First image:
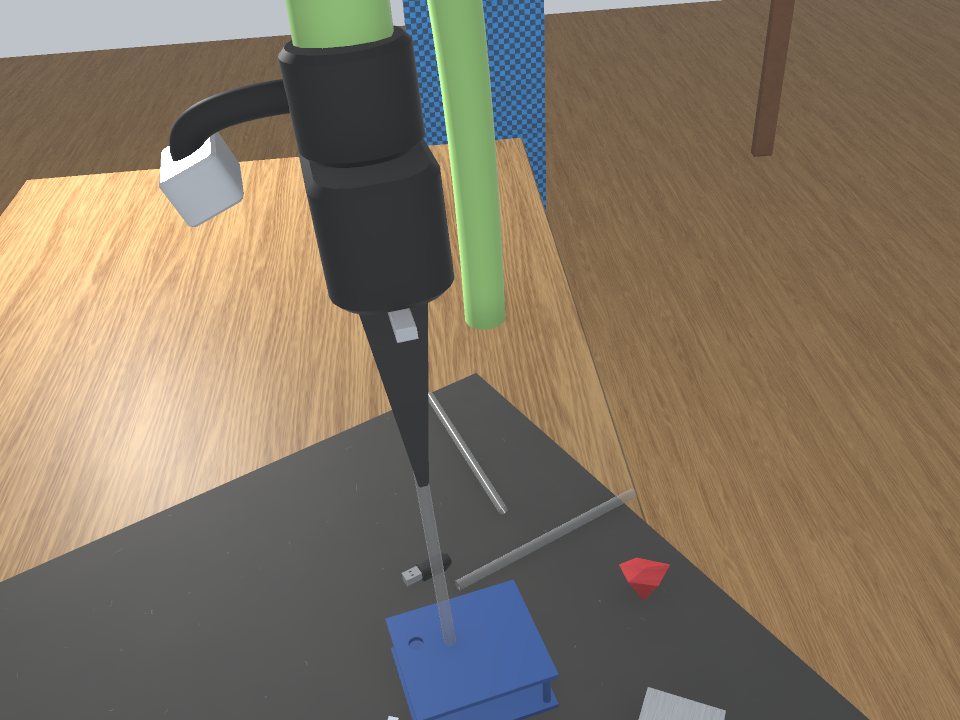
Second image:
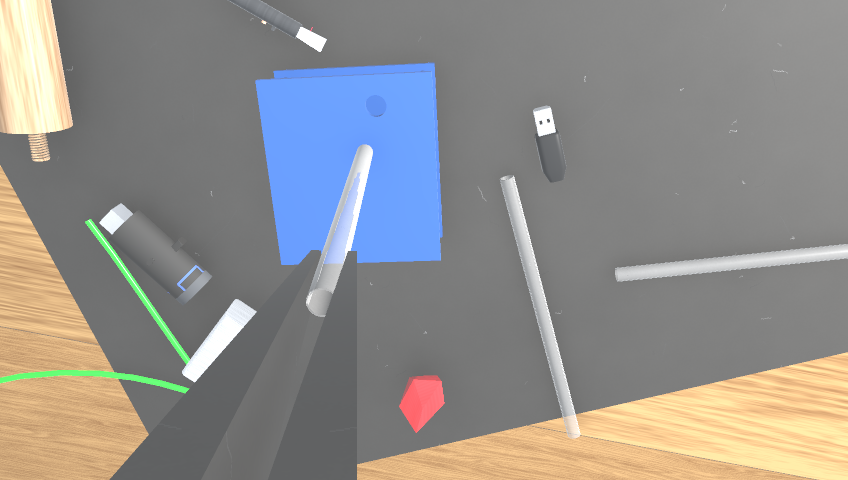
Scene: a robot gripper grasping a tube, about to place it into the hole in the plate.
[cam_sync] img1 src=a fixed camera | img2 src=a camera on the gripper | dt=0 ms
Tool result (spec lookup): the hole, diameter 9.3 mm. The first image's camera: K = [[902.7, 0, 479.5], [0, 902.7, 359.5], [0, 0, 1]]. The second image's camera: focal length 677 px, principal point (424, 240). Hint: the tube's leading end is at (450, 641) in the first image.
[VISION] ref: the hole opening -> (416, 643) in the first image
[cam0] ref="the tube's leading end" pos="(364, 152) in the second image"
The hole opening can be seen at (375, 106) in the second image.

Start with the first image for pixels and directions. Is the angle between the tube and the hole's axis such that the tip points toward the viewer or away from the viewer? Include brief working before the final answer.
Tip at (450, 641)
50 mm back along its center line: (439, 583)
If it were straight, that would be at (443, 587)
The difference has a component of 4.8 px away from the viewer
At about 1.37 px/mm, that's 4.8 / 1.37 = 3.5 mm
Its tail end leans asin(3.5 / 50) = 4° that way, so its tip points toward the viewer
=> Toward
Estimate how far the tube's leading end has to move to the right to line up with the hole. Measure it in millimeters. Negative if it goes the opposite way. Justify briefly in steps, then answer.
Tip at (450, 641), hole at (416, 643)
Gap along the axis ≈ 0.4 mm
Pushed straight in, it lands at (450, 641)
Its miss has a component of 34.1 px to the right
Scale that way ≈ 1.65 px/mm
Offset = 34.1 / 1.65 = 20.7 mm
=> -20.7
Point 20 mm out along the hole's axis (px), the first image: (412, 622)
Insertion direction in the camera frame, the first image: [0.05, 0.80, 0.59]
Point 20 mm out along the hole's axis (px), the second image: (369, 115)
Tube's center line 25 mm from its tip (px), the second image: (361, 165)
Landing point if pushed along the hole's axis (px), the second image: (365, 152)
